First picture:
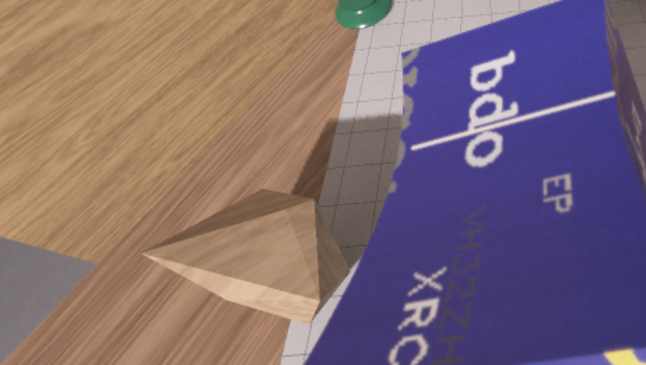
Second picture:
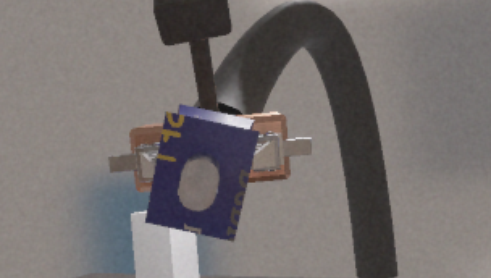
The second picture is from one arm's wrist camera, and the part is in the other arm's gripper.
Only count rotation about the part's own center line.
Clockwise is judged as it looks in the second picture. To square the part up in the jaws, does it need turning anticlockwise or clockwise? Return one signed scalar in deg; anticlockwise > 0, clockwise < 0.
18
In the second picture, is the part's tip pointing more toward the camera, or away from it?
toward
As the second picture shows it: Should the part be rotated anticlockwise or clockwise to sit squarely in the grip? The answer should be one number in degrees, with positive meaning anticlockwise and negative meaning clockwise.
18
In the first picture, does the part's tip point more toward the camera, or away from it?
away
